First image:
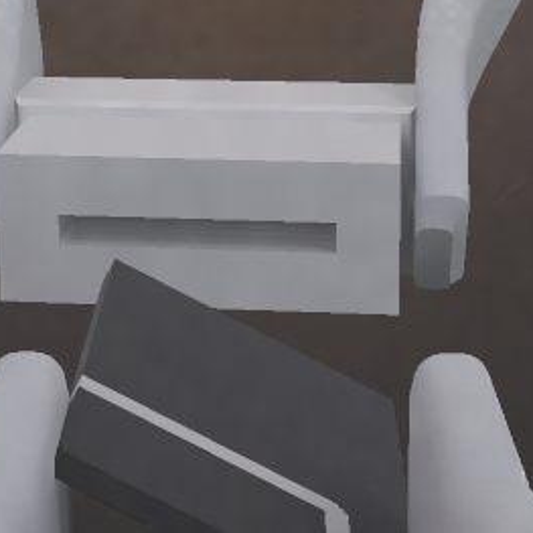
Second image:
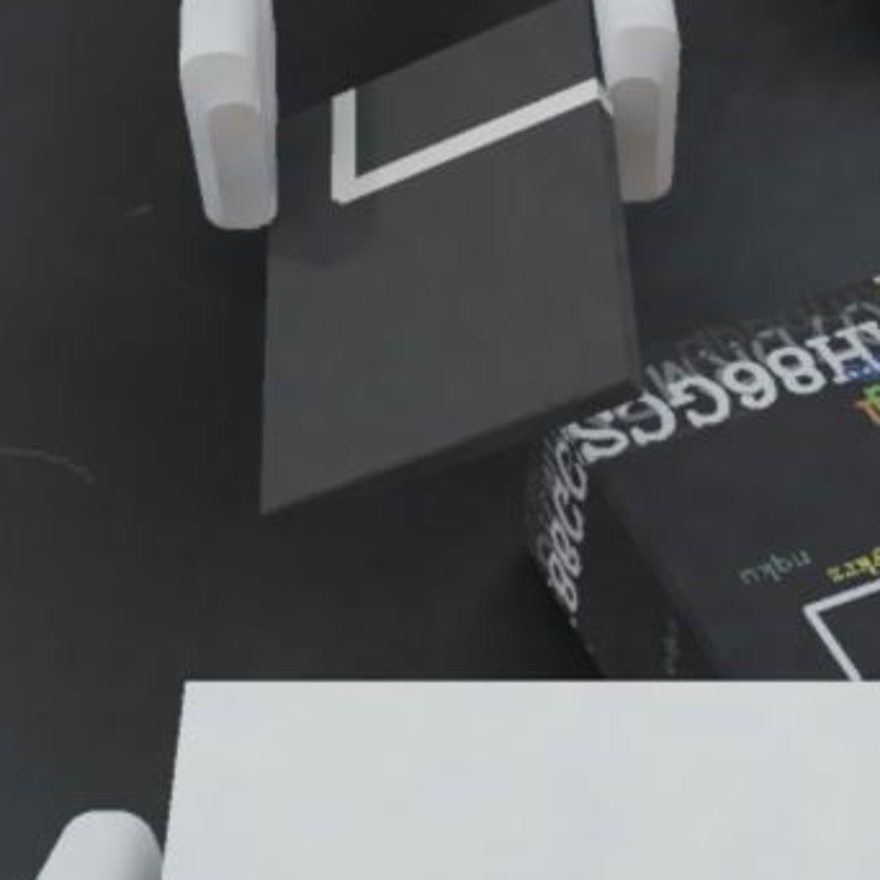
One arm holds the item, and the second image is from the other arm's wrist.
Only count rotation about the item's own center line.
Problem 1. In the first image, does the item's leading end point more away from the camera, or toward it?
Away

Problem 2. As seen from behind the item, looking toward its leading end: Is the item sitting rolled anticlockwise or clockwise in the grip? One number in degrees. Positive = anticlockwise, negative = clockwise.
-28

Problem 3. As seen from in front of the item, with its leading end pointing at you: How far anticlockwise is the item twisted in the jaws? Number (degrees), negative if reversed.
28

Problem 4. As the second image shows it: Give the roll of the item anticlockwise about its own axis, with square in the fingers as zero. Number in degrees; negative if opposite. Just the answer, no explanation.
28

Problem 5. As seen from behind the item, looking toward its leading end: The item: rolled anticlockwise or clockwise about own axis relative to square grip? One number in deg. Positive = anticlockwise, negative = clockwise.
-28
